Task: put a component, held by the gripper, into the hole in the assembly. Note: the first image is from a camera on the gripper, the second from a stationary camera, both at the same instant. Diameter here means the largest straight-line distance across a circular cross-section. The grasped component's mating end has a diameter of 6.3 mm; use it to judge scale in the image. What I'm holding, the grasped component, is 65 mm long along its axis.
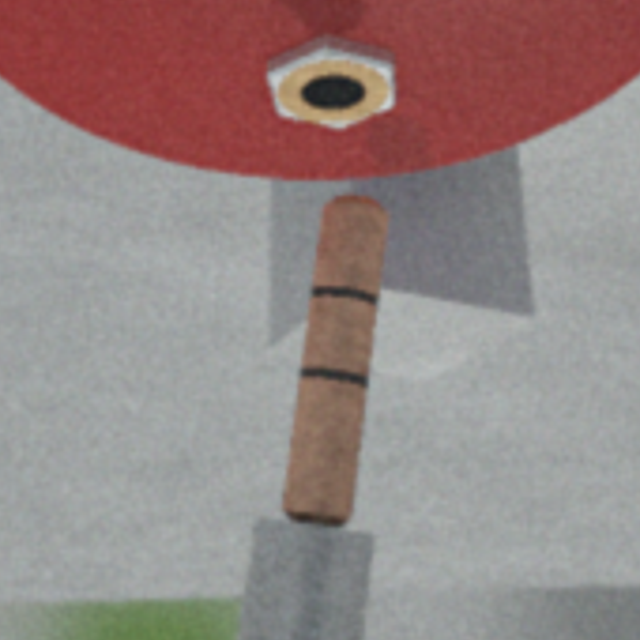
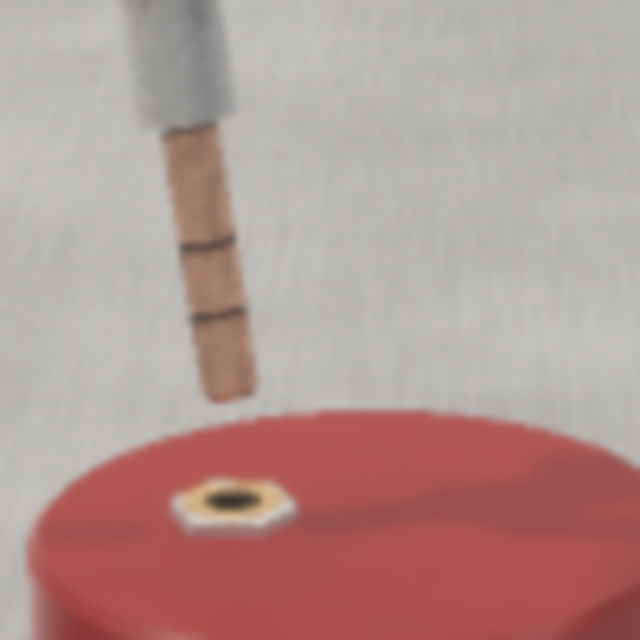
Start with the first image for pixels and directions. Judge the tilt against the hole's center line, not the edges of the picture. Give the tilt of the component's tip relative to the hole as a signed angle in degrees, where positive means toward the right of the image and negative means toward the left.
+8°
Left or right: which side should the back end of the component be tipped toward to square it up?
Right
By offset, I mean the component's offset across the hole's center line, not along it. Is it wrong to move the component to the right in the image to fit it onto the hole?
Yes
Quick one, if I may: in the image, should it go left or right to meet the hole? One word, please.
left
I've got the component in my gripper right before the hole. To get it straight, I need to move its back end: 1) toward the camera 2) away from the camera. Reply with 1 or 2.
1
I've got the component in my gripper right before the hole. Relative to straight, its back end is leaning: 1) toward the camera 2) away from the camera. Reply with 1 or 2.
2
